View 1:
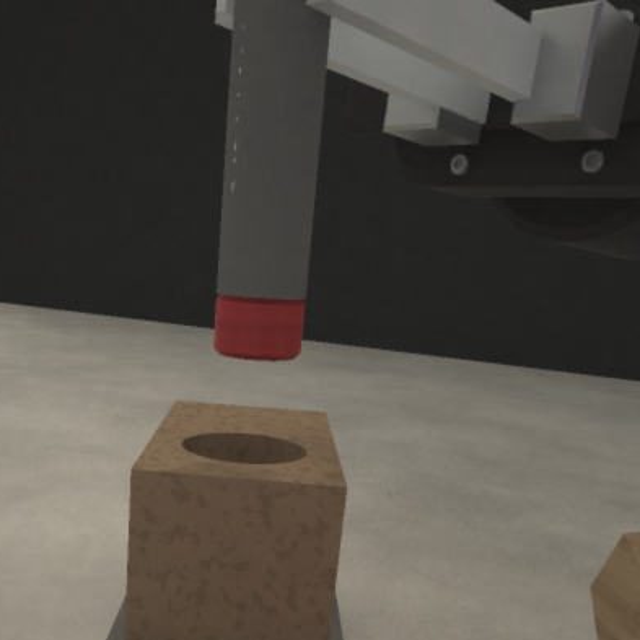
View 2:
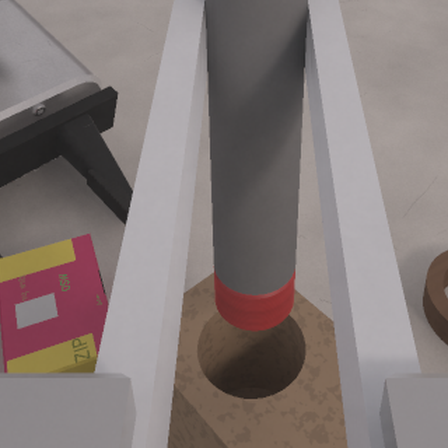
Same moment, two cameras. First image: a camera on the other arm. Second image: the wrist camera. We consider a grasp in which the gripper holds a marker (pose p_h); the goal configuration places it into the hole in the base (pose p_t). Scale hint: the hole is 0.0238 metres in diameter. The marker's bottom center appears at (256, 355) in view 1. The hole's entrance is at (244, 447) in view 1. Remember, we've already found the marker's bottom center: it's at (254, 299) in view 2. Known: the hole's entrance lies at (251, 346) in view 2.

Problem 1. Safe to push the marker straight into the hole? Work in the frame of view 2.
Yes. It's lined up and straight, so slide it straight in.
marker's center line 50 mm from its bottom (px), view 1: (279, 56)
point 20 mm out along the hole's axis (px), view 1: (252, 341)
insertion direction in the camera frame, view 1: [-0.06, 0.95, 0.29]
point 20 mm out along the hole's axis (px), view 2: (251, 282)
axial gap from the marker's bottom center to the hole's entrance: 17 mm
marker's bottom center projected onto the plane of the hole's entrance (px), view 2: (254, 354)
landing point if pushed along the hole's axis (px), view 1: (249, 445)
